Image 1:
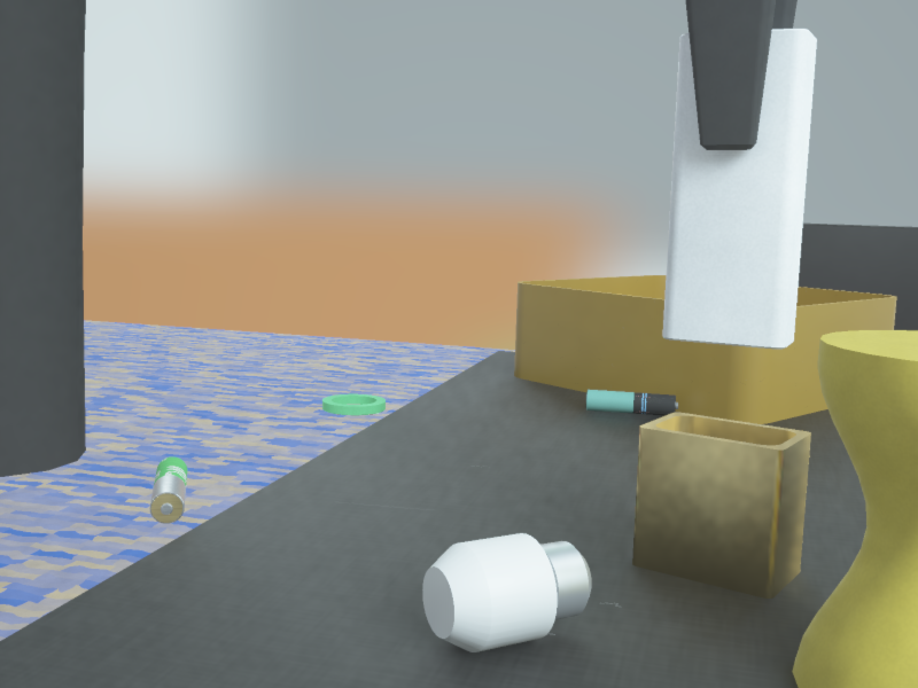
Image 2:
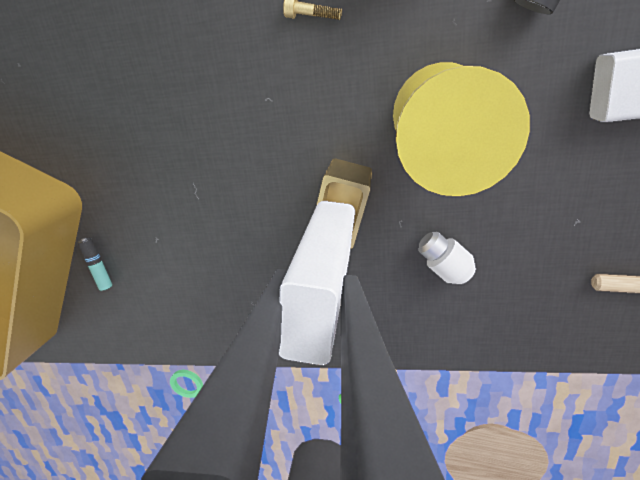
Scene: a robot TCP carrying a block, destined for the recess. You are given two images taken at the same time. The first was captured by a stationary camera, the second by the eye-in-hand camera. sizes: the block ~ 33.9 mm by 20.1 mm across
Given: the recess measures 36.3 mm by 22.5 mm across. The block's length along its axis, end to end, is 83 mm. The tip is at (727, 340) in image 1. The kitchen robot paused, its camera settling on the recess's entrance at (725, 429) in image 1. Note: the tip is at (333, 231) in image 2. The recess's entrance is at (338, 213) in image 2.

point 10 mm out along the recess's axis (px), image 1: (727, 395)
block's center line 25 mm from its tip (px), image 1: (733, 251)
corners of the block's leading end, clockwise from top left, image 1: (661, 339), (678, 332), (793, 341), (782, 349)
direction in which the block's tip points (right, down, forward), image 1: [-0.03, 0.99, 0.14]
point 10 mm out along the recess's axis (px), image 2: (336, 219)
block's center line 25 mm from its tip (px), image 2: (327, 252)
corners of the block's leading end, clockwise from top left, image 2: (318, 201), (354, 205), (347, 261), (313, 256)
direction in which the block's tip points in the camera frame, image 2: [0.15, -0.42, 0.90]
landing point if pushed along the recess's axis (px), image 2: (338, 214)
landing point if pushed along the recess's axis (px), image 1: (721, 429)
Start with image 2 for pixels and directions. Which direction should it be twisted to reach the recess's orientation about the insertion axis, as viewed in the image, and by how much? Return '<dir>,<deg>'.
clockwise,8
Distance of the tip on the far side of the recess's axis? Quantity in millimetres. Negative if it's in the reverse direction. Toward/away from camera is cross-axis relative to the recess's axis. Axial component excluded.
+1.0
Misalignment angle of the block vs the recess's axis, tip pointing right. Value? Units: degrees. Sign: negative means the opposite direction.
0
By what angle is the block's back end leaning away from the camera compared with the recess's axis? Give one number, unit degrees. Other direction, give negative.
0
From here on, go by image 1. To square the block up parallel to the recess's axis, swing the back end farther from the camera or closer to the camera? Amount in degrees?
0°
